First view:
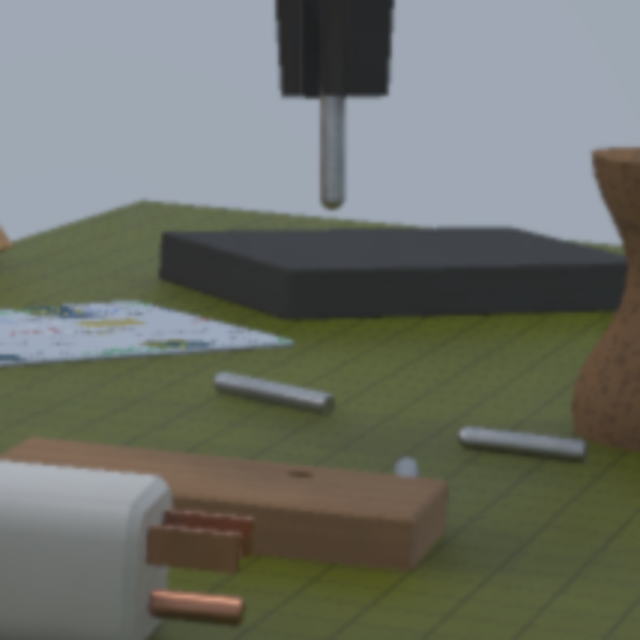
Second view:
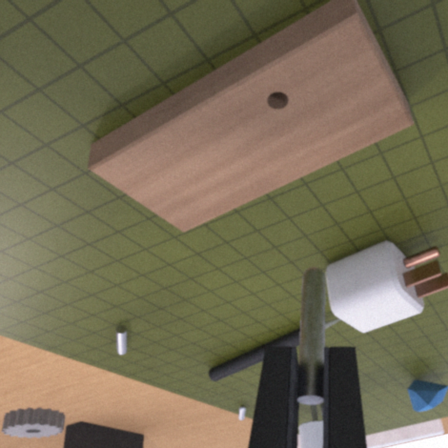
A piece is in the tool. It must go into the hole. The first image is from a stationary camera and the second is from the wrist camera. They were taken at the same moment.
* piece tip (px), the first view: (332, 210)
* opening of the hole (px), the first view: (300, 474)
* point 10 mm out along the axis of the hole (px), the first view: (303, 422)
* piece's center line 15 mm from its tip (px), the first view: (332, 130)
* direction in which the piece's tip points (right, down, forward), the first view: [0.01, 1.00, 0.03]
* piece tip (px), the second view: (314, 269)
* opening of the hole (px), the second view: (277, 100)
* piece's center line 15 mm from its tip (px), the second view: (312, 334)
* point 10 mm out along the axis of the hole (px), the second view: (281, 128)
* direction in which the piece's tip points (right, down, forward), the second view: [0.00, -0.85, 0.53]
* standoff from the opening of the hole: 51.0 mm
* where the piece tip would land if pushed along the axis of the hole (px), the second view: (291, 98)
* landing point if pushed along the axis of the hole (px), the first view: (315, 477)

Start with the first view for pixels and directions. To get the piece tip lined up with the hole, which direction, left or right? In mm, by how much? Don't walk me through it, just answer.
2.8 mm left

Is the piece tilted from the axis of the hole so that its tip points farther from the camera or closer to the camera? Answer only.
closer

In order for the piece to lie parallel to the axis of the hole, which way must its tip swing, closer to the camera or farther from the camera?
farther

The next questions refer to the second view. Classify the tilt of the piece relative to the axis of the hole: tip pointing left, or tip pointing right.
right

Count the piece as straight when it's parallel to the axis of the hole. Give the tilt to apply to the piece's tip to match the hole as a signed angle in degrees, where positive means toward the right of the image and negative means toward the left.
-8°
